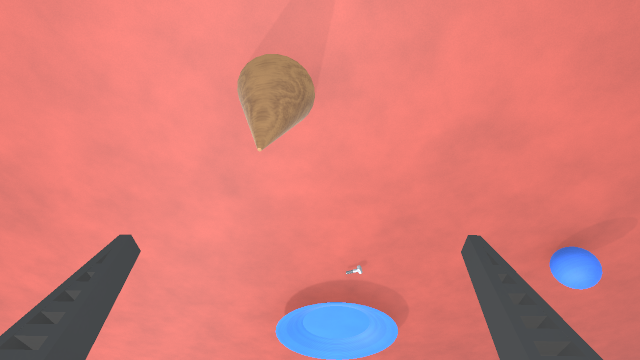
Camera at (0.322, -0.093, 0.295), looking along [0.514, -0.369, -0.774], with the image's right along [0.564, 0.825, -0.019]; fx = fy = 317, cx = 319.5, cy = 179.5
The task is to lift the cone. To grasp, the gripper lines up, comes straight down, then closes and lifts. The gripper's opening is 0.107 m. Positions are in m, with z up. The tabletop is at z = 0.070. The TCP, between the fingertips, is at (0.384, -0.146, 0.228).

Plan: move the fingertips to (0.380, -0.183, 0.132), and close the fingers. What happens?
It's held firmly, and lifts cleanly.

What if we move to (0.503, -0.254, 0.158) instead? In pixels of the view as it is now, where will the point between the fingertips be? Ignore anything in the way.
(285, 301)

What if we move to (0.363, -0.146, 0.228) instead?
(254, 203)
